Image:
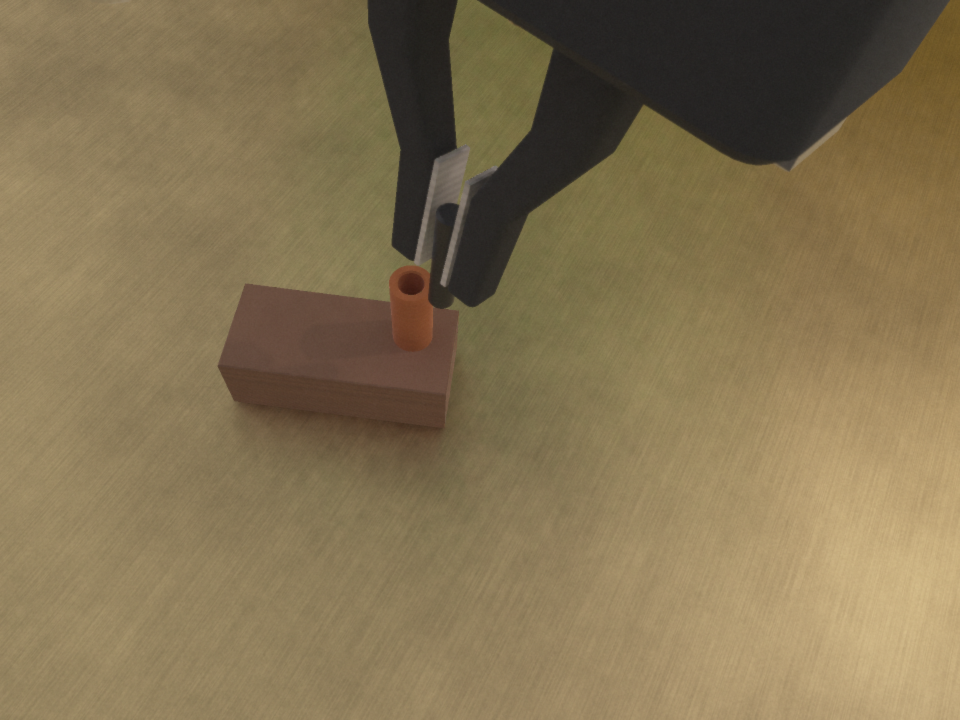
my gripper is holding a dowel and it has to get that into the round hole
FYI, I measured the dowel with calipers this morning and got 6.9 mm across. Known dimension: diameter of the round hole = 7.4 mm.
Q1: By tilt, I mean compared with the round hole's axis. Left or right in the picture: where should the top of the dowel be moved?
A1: Left
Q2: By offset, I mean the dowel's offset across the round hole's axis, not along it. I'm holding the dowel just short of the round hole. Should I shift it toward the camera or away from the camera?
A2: I should shift it away from the camera.
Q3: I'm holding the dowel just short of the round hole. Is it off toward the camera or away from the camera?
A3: It's off toward the camera.
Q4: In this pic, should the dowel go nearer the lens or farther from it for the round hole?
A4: Farther
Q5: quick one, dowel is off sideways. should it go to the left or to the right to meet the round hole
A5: to the left
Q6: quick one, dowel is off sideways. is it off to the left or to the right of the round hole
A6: to the right
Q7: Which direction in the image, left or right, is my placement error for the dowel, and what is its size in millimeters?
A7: Right, 7.9 mm
